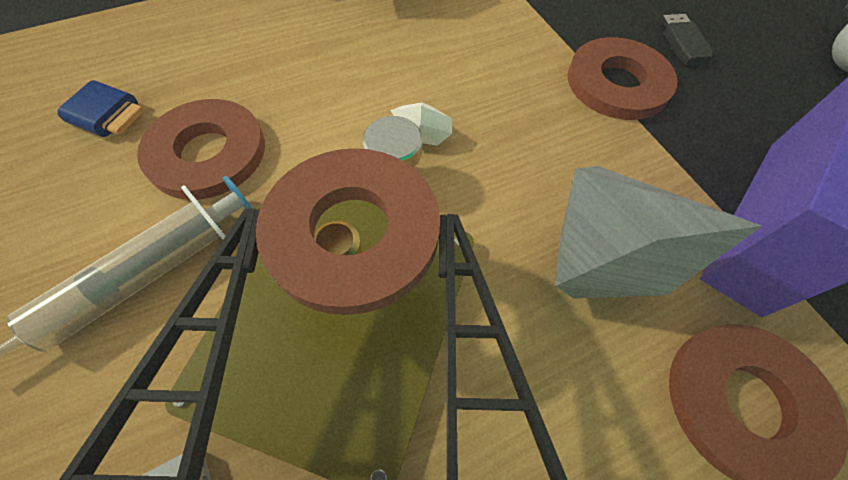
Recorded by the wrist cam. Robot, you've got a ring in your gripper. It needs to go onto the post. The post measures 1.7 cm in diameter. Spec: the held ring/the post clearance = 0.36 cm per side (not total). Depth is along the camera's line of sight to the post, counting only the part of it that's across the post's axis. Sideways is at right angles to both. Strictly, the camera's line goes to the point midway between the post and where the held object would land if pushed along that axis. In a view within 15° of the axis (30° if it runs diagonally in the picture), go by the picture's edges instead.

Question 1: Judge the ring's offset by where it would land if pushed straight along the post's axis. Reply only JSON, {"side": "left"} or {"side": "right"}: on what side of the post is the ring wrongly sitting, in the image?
{"side": "right"}
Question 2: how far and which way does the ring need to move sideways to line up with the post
6.4 mm left
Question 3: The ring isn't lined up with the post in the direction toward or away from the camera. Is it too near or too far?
Too near
